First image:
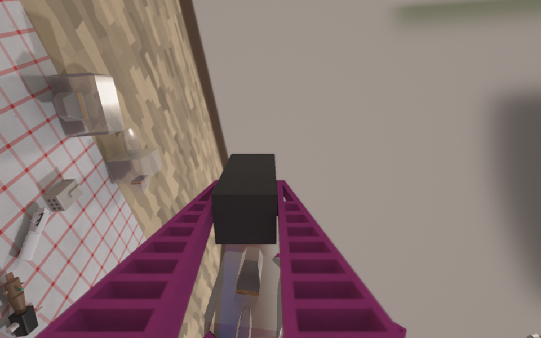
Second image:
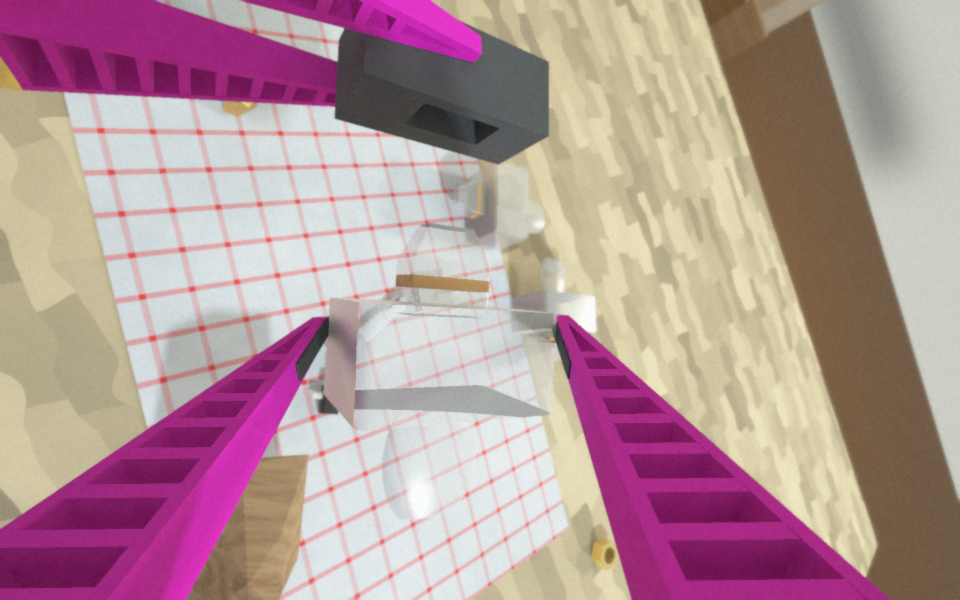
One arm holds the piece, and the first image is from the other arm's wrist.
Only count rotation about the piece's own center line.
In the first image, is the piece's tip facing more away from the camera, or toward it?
toward

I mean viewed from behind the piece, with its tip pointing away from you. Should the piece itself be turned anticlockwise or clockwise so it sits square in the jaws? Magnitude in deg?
anticlockwise, 29°
